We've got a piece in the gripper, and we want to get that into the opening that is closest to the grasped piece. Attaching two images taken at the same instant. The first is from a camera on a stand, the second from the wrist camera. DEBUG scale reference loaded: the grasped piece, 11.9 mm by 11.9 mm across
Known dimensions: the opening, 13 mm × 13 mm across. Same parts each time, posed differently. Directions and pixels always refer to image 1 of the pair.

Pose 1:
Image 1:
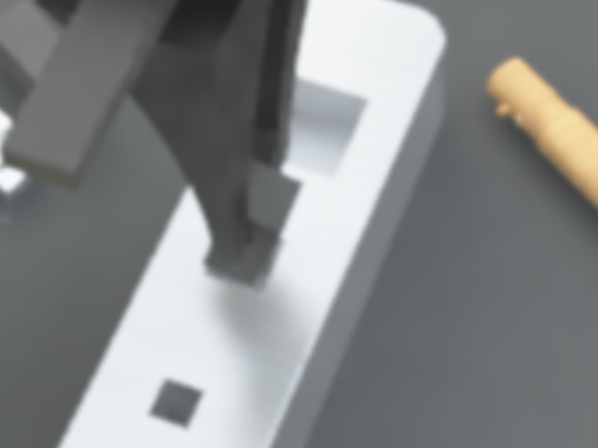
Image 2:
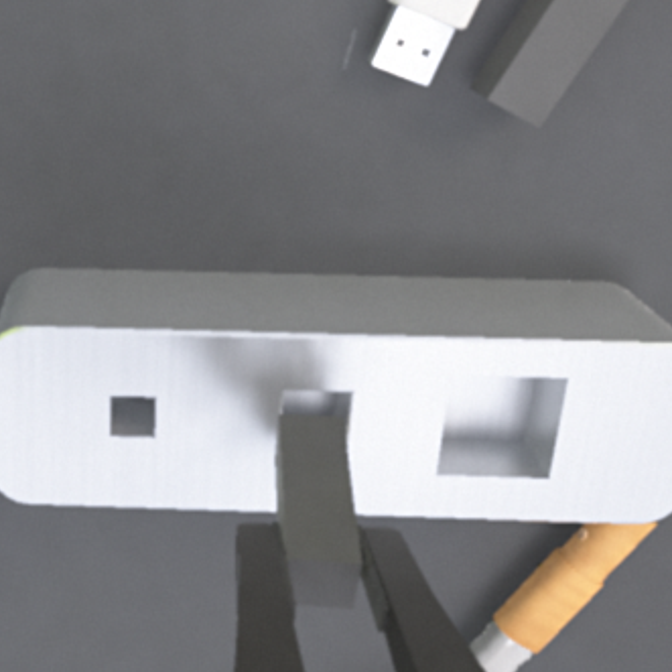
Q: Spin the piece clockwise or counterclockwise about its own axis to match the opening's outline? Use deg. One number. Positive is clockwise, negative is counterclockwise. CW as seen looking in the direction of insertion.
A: 1

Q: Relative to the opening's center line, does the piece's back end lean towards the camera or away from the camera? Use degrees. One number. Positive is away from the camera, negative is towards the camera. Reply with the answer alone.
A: -11

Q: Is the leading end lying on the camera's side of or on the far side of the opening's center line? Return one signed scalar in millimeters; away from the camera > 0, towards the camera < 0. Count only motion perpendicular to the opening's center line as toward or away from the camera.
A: -2.0

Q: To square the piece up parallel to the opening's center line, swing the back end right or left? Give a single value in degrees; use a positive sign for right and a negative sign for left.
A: -12

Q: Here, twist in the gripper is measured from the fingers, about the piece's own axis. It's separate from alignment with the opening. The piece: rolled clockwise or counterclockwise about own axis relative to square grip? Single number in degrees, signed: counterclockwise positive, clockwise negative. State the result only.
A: 2
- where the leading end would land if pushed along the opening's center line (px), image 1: [239, 266]
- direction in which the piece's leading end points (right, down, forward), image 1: [-0.21, 0.49, 0.84]

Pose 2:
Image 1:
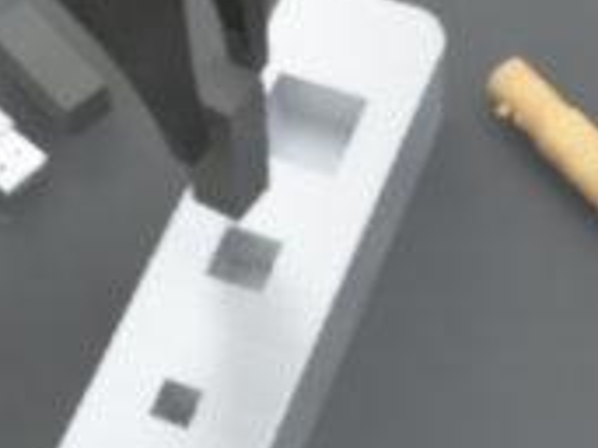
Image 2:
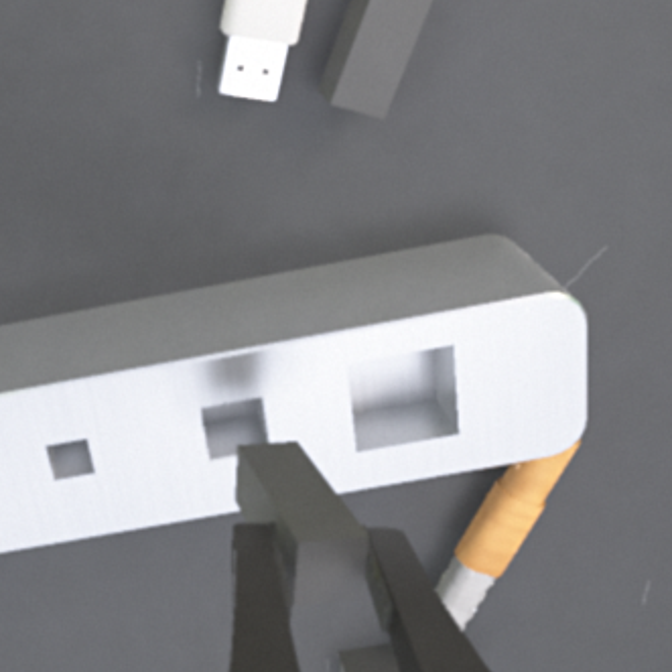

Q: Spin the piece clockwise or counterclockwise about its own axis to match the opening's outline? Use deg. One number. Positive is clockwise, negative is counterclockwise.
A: -11

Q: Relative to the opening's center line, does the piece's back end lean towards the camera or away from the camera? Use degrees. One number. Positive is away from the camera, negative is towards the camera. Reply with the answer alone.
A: 9

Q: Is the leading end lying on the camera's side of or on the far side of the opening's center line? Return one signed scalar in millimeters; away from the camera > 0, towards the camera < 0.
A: 4.1

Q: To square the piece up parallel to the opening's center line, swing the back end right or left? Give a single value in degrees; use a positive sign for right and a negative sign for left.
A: -1

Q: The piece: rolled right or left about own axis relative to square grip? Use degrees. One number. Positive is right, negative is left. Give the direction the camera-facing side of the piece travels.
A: 1
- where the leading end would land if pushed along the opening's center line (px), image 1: [237, 241]
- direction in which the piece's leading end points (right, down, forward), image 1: [0.02, 0.76, 0.65]

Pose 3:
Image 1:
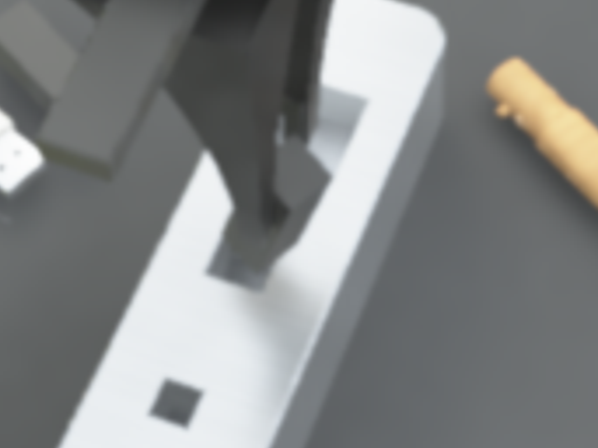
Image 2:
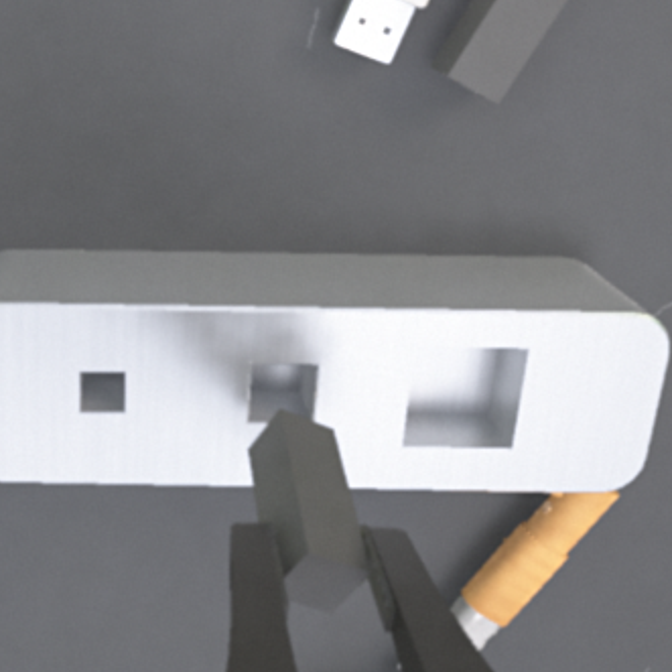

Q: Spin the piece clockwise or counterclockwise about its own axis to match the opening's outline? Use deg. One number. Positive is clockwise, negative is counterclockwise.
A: -25

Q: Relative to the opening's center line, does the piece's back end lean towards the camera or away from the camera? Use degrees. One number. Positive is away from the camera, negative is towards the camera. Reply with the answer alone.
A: -7

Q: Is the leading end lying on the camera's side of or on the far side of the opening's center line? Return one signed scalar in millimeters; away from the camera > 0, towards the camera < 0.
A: -1.8

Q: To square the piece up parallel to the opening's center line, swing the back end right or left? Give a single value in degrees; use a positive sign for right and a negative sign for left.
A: -14

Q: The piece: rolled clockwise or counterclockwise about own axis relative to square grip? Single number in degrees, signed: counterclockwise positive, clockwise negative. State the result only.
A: -26
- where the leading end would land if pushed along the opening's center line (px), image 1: [261, 262]
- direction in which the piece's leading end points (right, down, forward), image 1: [-0.23, 0.55, 0.80]

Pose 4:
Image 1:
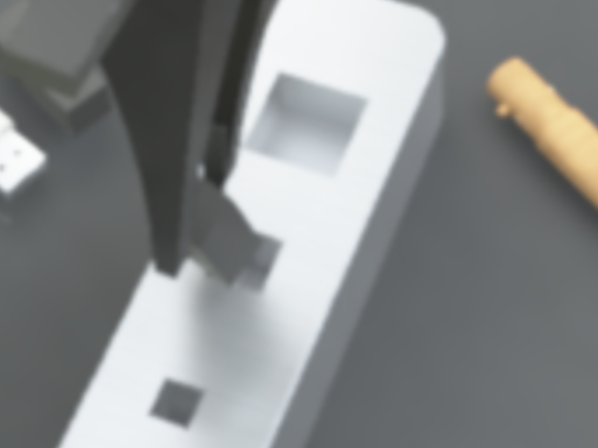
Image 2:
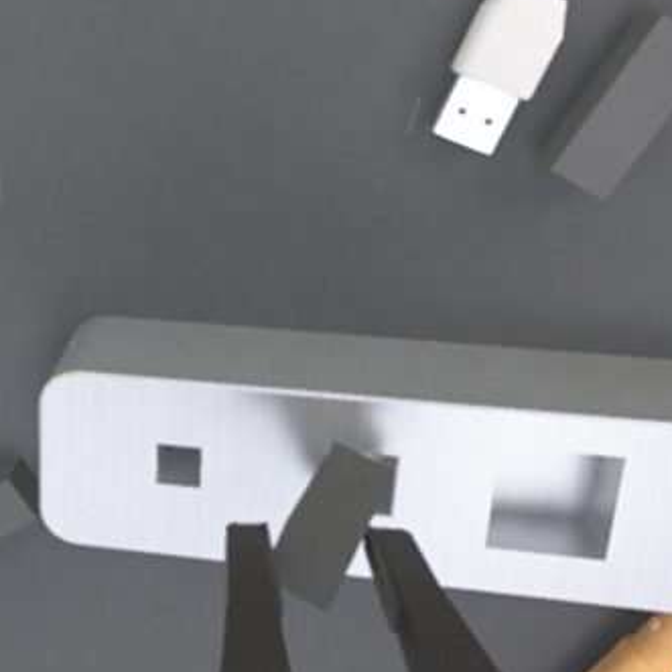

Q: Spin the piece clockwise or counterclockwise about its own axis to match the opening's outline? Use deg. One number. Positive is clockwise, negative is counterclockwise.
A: -16

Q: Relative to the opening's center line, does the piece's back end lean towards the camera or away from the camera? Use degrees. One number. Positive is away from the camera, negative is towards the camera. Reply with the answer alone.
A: -13

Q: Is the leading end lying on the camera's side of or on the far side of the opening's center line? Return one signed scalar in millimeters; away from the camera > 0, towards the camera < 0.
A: -0.2

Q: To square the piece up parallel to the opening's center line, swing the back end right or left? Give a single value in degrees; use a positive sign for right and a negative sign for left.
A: 9

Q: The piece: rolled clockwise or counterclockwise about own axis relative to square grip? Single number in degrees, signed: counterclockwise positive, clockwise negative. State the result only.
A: -17
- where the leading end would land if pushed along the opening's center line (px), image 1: [226, 260]
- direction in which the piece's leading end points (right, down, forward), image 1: [0.14, 0.42, 0.90]
